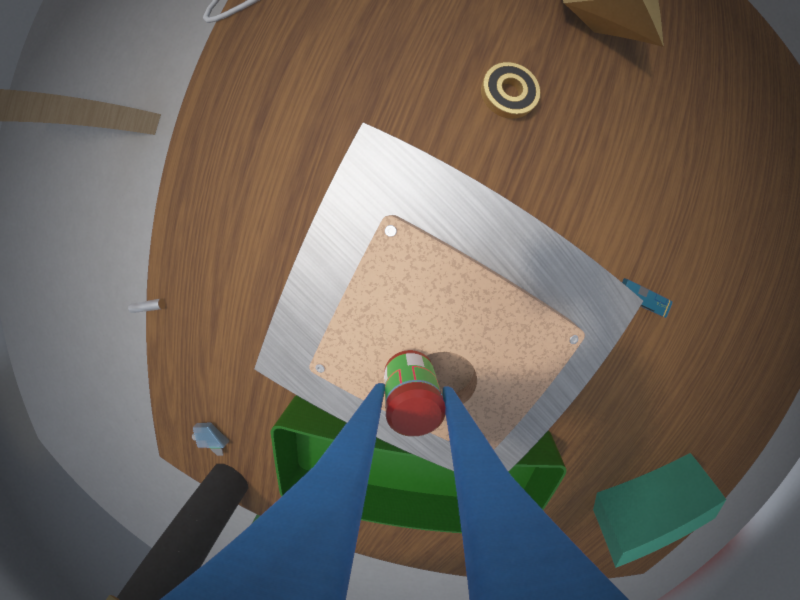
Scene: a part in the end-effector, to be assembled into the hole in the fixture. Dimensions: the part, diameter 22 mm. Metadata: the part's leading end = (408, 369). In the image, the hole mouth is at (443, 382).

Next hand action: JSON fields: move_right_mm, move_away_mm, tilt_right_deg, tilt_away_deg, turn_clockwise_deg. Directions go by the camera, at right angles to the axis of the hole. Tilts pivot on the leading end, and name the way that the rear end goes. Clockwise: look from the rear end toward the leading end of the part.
{"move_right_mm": 16.2, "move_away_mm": 6.6, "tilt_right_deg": -9, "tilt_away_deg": -1, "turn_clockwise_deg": 0}
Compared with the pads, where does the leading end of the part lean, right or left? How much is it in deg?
Left, 6°
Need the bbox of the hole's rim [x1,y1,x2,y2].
[409, 352, 477, 409]
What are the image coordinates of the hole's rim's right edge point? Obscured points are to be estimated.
(476, 383)
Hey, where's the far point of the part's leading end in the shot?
(407, 386)
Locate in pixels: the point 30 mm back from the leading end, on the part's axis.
(415, 409)
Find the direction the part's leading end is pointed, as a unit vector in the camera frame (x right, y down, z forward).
[-0.05, -0.29, 0.96]
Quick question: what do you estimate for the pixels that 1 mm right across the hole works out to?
2.1
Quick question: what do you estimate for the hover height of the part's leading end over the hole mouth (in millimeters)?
1.6 mm
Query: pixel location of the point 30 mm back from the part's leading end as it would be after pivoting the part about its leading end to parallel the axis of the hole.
(401, 408)
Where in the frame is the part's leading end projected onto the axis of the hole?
(443, 384)
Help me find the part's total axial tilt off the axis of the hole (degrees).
9°
